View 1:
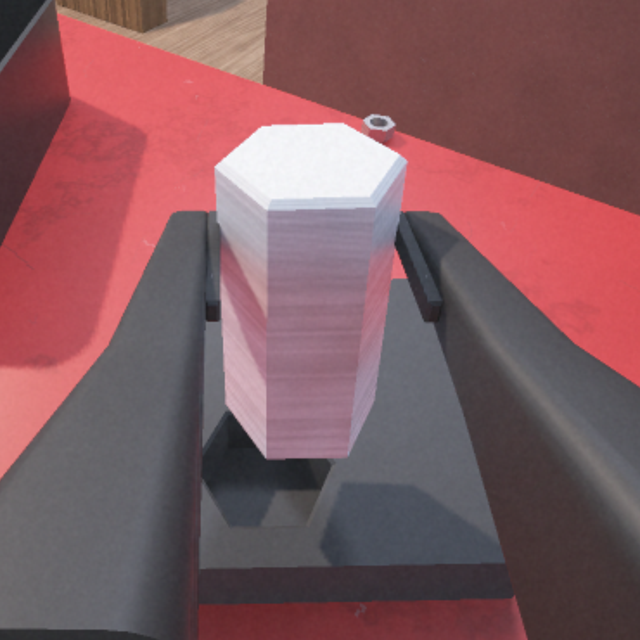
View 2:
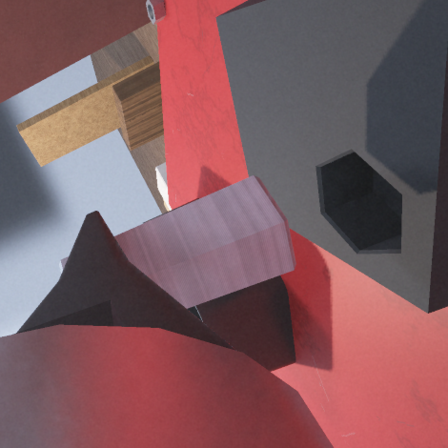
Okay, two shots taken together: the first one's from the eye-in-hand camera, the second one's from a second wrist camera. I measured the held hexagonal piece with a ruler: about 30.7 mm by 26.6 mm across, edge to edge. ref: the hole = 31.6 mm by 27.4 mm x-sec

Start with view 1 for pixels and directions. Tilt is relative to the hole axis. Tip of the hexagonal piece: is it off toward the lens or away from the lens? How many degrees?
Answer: Toward the lens, 5.4°
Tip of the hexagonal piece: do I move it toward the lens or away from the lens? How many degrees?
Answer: Away from the lens, 5.4°
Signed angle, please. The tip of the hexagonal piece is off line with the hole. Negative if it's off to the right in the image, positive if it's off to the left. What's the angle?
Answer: -3.5°
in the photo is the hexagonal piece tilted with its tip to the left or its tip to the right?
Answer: right
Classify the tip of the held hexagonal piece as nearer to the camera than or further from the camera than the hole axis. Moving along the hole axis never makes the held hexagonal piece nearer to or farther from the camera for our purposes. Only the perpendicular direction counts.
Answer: Further
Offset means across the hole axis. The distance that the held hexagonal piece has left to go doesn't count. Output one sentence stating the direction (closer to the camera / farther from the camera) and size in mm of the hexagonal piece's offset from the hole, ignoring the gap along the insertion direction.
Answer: The hexagonal piece is 1.2 mm farther from the camera.
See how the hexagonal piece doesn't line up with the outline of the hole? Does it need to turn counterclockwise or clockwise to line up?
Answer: counterclockwise
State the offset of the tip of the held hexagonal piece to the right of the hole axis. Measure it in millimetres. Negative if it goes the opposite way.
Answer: 6.1
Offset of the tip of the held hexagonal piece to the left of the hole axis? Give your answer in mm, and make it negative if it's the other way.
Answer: -6.1
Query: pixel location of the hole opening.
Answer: (264, 464)
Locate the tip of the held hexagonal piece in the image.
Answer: (299, 406)
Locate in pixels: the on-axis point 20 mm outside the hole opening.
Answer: (268, 414)
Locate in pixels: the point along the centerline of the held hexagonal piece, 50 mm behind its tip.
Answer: (308, 204)
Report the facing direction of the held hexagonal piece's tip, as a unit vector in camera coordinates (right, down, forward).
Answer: [0.04, 0.84, 0.54]
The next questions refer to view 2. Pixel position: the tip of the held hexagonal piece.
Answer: (269, 221)
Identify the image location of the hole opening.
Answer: (354, 205)
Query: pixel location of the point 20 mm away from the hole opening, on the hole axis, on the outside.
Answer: (282, 235)
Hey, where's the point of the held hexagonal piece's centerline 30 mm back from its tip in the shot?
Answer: (165, 263)
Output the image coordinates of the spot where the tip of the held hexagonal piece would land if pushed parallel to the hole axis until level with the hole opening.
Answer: (353, 185)
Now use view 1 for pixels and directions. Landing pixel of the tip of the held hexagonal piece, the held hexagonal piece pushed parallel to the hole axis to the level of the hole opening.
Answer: (291, 464)
